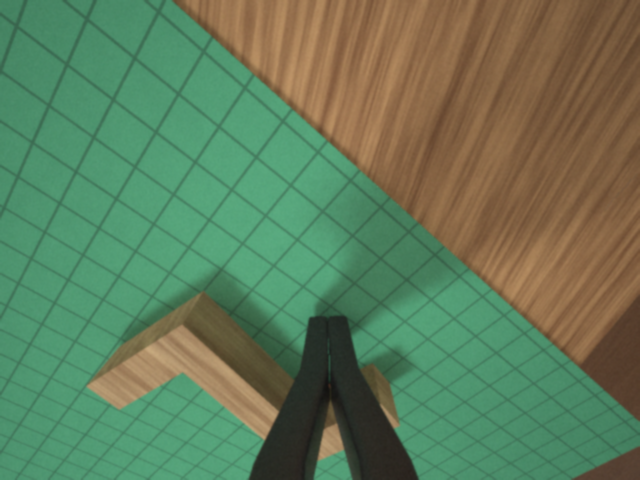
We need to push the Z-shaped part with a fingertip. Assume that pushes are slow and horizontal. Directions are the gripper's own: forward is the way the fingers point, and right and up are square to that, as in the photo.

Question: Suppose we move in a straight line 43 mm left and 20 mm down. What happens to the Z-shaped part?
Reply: It slides, and turns counterclockwise by about 5° (seen from above).
